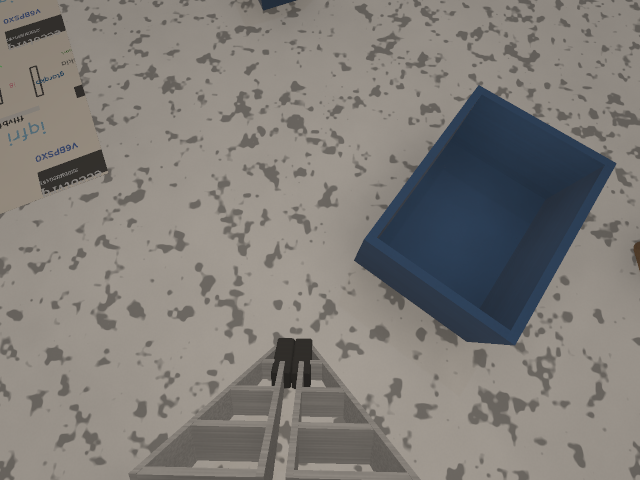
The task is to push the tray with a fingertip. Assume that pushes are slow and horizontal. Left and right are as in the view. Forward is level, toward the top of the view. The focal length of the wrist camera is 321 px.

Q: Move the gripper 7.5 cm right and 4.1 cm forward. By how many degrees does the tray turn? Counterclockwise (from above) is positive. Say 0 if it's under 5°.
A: 10
